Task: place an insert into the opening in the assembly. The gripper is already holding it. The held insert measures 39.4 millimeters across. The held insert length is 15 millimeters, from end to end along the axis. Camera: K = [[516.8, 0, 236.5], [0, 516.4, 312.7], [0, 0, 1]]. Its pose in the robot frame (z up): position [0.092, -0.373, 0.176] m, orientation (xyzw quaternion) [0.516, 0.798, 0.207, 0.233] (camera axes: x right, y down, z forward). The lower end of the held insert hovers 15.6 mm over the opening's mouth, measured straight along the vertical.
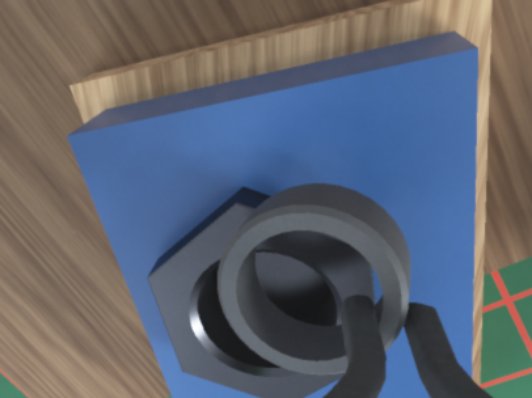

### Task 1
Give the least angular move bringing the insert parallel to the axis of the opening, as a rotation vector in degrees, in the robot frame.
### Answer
[-9, 0, 0]
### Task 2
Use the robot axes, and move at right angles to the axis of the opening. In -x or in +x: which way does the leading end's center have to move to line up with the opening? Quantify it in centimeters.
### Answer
2.9 cm +x
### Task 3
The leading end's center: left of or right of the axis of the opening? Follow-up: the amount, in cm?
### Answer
1.2 cm right
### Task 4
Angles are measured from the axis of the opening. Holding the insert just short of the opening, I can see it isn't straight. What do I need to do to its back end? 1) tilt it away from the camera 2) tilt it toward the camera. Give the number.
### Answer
1
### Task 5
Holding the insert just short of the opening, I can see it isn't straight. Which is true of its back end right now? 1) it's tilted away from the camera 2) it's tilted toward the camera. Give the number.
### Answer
2
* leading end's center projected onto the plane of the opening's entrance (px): (321, 237)
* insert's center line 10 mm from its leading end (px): (310, 289)
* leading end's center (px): (319, 269)
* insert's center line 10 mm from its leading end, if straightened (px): (317, 292)
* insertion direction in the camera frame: [0.16, -0.57, 0.81]
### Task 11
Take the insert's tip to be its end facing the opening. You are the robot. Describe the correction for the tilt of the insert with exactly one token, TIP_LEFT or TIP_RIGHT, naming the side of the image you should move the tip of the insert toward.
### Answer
TIP_LEFT
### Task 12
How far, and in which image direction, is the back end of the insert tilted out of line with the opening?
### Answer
9° to the left
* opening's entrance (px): (265, 318)
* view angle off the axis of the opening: 36°
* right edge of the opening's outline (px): (336, 328)
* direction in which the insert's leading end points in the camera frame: [0.31, -0.50, 0.81]
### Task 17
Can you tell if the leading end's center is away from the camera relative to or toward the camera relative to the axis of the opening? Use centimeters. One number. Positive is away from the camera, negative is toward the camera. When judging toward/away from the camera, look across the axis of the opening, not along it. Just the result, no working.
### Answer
-2.7
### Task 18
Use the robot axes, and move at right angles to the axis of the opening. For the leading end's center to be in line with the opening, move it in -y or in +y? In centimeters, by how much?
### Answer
0.3 cm -y
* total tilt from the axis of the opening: 9°
